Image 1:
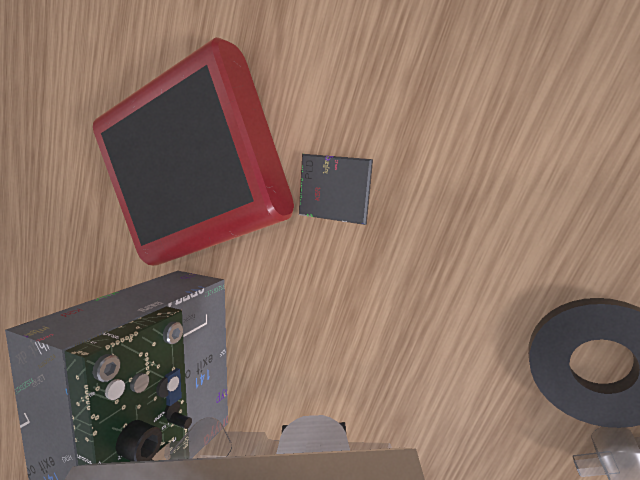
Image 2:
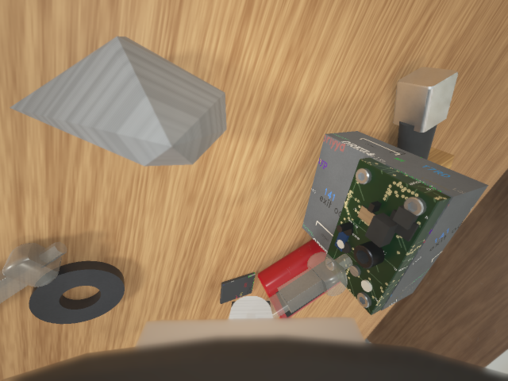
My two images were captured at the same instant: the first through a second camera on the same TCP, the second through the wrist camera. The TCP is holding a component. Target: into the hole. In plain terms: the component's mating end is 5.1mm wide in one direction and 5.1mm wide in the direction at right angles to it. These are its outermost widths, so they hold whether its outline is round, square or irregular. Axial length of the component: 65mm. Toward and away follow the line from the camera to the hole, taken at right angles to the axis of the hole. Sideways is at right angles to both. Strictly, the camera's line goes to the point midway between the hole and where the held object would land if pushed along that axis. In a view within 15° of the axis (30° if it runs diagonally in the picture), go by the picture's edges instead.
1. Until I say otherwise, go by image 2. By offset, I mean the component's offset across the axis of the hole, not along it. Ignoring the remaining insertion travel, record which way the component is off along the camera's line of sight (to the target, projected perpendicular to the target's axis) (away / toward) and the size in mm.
Away, 0.6 mm

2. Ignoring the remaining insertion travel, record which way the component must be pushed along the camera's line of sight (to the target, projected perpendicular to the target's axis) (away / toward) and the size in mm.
Toward, 0.6 mm
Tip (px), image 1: (171,451)
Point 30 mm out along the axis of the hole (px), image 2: (306,279)

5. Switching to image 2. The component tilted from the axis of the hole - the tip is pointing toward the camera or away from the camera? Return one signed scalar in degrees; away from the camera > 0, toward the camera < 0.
-16.6

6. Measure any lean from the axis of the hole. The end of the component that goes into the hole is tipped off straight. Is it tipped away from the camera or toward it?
toward

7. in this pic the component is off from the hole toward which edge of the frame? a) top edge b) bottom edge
a
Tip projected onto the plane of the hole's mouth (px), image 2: (359,254)
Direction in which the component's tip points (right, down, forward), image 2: [0.87, -0.44, 0.22]

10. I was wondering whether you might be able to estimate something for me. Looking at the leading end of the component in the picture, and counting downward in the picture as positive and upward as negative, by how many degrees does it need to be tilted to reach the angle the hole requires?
+9.3°

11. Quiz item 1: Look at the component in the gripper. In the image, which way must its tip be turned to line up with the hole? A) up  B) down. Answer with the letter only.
B
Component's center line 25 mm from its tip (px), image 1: (240,454)
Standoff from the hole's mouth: 6.9 mm
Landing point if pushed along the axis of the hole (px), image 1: (153,443)
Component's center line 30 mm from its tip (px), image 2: (288,297)
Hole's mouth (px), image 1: (149,446)
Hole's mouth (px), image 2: (362,257)
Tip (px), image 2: (348,259)

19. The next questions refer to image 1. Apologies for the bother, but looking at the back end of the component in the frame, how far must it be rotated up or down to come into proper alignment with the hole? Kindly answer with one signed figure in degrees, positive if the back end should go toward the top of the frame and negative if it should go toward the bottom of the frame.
-11.9°
